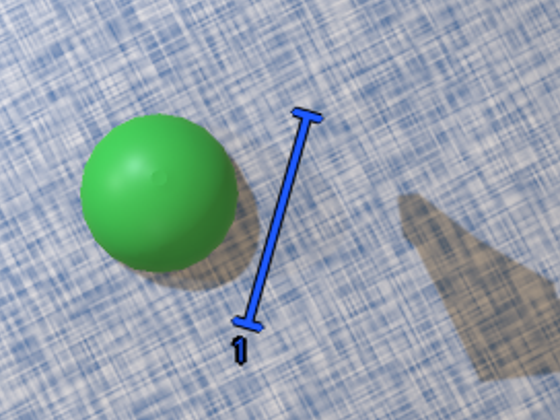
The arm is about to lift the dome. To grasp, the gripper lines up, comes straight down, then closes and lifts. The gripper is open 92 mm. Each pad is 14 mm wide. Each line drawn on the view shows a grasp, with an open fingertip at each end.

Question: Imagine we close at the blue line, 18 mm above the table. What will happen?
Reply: The fingers miss it, and close on air.
